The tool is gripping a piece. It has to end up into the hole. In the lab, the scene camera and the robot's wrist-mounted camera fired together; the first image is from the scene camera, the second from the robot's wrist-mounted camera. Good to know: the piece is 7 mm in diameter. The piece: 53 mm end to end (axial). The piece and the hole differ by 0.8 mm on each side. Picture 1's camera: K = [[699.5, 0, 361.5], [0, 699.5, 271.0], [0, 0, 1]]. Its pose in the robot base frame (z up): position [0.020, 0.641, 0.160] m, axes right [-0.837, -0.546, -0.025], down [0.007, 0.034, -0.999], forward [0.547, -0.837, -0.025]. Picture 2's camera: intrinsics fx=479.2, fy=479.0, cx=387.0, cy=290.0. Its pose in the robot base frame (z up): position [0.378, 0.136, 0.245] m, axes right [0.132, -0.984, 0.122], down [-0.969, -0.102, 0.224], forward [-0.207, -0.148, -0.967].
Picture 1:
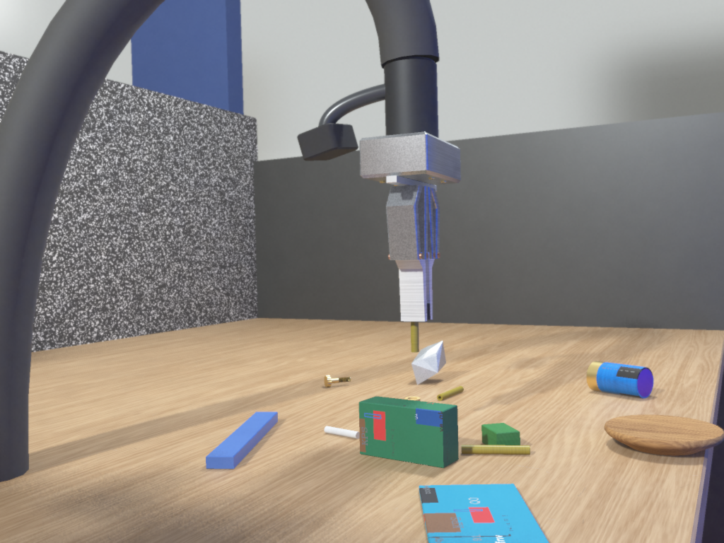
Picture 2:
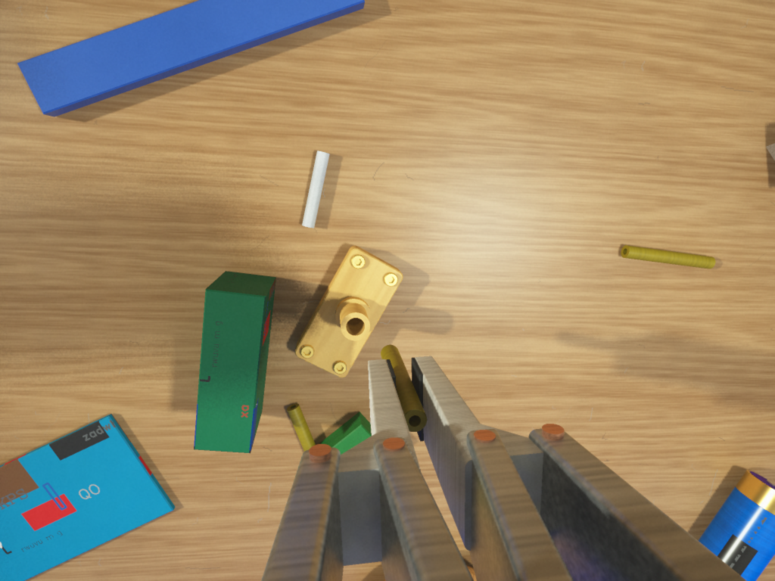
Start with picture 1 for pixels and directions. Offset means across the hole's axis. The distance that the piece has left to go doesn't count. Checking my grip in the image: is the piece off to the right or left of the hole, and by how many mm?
Right, 3.1 mm
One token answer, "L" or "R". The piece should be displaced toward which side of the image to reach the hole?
L
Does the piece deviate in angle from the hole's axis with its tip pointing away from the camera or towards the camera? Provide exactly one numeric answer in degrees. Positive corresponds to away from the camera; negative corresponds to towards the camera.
0
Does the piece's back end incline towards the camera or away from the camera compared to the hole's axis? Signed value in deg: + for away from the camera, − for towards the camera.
0
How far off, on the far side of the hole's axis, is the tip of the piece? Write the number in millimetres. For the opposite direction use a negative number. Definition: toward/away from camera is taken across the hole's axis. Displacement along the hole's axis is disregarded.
10.5
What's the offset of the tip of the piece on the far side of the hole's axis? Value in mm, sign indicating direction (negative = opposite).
10.5
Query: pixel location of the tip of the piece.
(415,351)
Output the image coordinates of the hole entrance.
(412,398)
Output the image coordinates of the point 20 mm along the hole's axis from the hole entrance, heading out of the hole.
(412,375)
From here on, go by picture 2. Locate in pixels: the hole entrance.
(355,326)
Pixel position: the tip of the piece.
(389,353)
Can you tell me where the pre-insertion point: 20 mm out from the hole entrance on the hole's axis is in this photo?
(358,340)
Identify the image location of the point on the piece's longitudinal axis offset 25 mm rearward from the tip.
(399,380)
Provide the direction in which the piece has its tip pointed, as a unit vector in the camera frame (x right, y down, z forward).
[-0.13, -0.23, 0.97]
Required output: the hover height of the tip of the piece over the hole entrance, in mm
38.6
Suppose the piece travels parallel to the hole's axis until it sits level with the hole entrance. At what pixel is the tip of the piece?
(379,323)
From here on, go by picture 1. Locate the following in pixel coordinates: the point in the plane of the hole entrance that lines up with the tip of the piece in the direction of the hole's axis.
(416,395)
